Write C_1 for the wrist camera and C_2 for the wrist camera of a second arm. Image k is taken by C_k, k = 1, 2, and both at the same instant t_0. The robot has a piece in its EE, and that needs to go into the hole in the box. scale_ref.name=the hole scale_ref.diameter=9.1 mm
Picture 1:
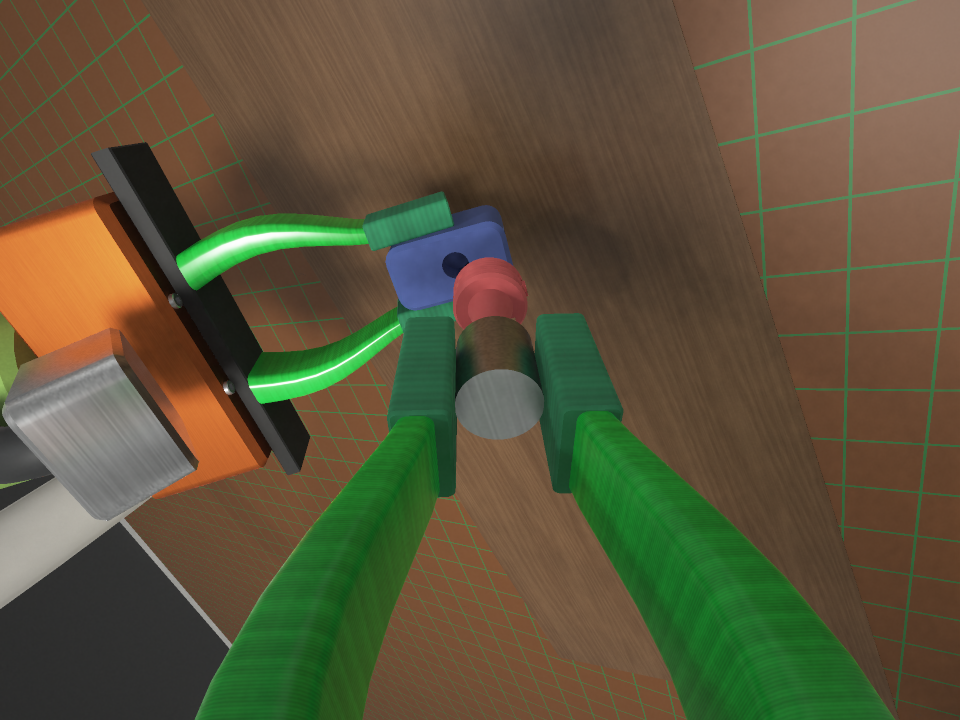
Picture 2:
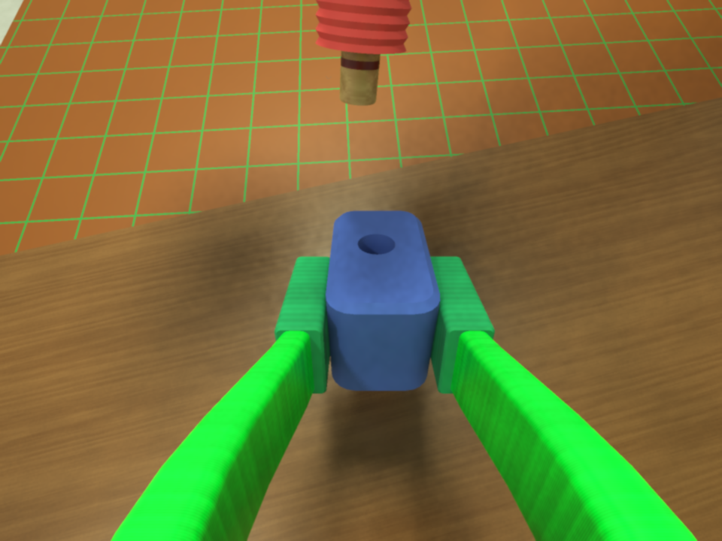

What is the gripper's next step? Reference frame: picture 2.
Swing the piece's rear end 4 degrees left, pivoting on its leading end. Move the piece 0.46 cm right and 1.09 cm closer to the camera. Then push it straight in.
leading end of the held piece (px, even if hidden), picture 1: (487, 274)
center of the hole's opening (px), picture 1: (455, 265)
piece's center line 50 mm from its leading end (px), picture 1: (497, 381)
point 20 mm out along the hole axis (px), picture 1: (454, 286)
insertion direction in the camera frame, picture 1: [-0.02, -0.49, 0.87]
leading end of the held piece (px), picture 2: (357, 100)
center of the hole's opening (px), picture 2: (376, 243)
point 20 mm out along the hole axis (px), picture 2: (378, 163)
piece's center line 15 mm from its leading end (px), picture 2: (363, 17)
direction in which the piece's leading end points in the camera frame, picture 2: [-0.07, 0.79, 0.61]
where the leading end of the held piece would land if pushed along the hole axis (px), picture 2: (358, 221)
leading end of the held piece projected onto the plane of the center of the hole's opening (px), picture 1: (484, 244)
